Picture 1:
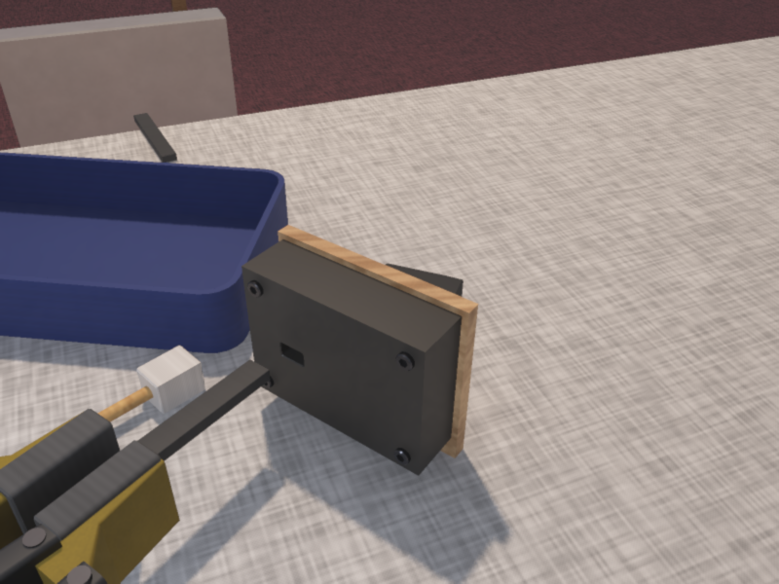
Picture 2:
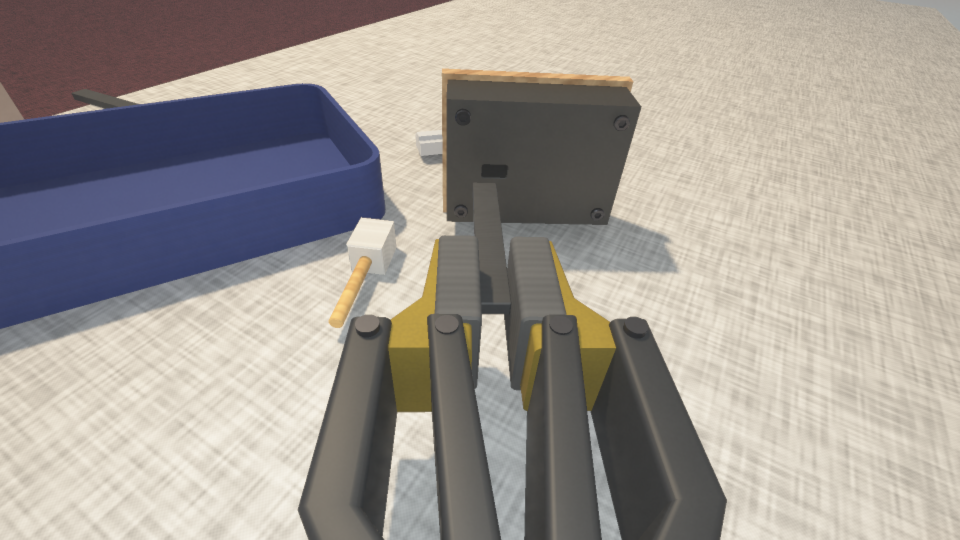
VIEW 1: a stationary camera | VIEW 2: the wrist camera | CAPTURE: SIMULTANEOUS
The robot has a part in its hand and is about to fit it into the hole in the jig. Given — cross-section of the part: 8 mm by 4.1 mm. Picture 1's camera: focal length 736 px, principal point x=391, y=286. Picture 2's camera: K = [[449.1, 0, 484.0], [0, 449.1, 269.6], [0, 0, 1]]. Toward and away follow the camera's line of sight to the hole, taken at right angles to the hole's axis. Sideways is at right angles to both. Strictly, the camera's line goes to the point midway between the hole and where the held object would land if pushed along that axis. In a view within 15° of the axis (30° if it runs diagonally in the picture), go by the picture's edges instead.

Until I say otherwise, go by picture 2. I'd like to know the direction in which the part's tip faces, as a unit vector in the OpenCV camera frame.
[-0.04, -0.63, 0.77]
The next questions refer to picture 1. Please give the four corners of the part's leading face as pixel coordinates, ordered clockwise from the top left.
x=250, y=358, x=270, y=369, x=270, y=379, x=251, y=368
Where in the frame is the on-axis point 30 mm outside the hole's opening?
x=219, y=413
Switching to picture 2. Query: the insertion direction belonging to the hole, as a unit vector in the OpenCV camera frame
[-0.04, -0.67, 0.75]
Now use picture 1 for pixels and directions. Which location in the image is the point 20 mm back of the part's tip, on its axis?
x=210, y=406
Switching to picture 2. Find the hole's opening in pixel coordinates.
x=494, y=171
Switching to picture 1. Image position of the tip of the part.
x=260, y=369
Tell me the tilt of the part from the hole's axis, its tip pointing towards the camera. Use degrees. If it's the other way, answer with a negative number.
-2
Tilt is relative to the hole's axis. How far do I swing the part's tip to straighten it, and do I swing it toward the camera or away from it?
2°, toward the camera
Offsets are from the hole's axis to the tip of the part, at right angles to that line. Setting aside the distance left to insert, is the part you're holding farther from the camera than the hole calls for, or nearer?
Farther
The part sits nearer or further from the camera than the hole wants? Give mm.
Further, 3.3 mm.
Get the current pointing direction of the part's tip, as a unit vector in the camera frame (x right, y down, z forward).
[0.58, -0.45, 0.68]
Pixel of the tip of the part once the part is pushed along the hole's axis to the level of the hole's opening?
x=282, y=351
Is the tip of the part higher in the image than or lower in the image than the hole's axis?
higher
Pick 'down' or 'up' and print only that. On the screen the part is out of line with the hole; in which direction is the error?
up
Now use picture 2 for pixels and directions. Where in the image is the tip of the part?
x=484, y=187
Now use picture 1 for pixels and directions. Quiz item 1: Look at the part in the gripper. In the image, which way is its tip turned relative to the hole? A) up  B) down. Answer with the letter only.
B
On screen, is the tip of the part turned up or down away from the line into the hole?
down
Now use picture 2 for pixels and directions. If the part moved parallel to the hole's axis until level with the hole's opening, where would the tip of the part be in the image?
x=483, y=173
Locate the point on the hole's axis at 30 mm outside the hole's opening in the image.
x=500, y=220
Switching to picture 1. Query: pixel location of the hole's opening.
x=291, y=354
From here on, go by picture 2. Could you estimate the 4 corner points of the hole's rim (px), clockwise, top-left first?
x=482, y=164, x=507, y=165, x=506, y=178, x=481, y=177
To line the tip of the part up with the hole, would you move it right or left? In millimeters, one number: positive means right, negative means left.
4.1
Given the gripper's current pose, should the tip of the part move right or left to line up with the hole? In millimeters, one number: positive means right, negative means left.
4.1
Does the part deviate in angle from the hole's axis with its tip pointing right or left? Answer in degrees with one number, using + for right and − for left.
0
